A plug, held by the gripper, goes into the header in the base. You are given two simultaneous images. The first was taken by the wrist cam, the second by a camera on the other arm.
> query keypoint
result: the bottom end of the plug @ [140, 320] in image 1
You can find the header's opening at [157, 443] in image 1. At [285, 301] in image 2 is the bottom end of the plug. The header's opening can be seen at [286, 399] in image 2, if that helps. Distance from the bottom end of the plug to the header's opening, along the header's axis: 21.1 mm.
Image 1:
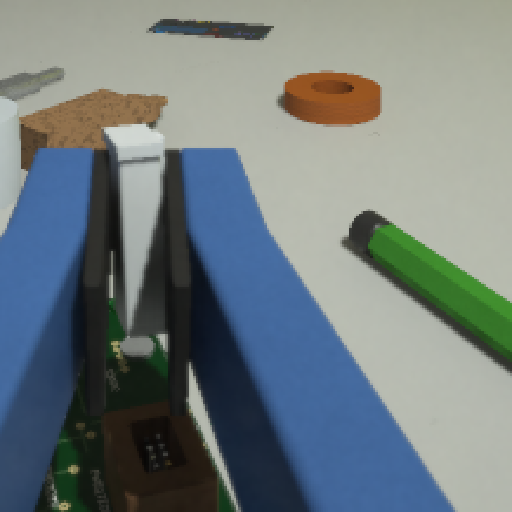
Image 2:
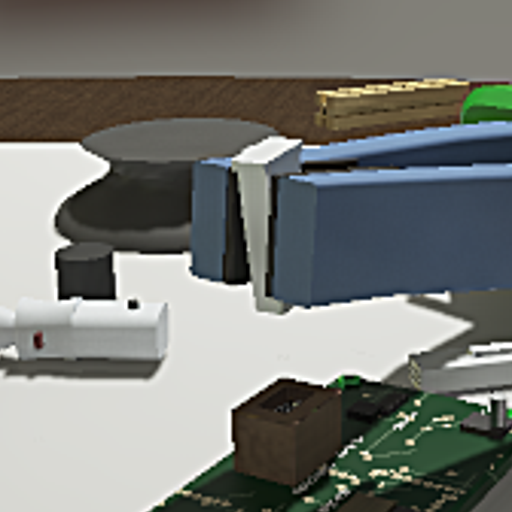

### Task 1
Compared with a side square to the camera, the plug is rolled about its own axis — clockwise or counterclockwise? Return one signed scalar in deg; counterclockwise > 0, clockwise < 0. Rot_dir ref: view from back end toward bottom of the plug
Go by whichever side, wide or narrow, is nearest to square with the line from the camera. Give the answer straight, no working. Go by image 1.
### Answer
11
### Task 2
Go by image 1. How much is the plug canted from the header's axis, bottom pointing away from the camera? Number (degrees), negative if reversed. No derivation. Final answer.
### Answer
-8
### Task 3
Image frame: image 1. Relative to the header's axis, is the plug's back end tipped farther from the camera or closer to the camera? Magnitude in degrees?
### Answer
farther, 8°
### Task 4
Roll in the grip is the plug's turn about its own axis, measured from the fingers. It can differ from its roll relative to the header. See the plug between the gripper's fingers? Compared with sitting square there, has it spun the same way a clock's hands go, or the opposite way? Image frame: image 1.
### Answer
It has spun the opposite way to a clock's hands, by 12°.
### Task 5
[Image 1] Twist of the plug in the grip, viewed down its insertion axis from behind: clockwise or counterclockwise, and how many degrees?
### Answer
Counterclockwise 12°
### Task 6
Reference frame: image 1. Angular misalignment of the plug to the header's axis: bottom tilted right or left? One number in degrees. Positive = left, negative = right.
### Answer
-1
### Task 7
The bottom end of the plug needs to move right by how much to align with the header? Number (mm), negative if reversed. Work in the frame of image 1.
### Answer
2
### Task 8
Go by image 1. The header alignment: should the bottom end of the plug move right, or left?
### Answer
right
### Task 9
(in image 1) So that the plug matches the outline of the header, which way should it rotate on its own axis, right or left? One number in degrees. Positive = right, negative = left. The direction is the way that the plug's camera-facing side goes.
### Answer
1
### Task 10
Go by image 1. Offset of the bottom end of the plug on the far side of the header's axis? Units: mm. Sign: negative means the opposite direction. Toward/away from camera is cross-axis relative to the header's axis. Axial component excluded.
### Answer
2
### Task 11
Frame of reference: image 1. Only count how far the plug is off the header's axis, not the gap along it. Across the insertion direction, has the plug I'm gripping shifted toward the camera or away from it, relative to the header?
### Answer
It has shifted away from the camera.
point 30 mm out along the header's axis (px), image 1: [151, 275]
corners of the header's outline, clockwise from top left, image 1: [127, 422], [168, 414], [188, 464], [145, 474]
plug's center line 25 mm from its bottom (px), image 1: [133, 166]
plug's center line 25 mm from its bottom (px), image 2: [270, 176]
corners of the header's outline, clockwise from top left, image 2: [255, 406], [287, 385], [317, 392], [286, 413]
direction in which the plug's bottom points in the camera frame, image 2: [0.04, 0.87, 0.49]
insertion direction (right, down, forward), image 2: [-0.03, 0.92, 0.38]
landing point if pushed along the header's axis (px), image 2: [287, 404]
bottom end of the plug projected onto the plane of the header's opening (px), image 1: [144, 435]
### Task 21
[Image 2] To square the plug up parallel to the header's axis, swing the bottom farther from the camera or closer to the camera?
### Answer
closer
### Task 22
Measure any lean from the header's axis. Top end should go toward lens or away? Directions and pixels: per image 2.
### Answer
away
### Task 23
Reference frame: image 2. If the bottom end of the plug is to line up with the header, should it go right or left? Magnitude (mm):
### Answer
0 mm
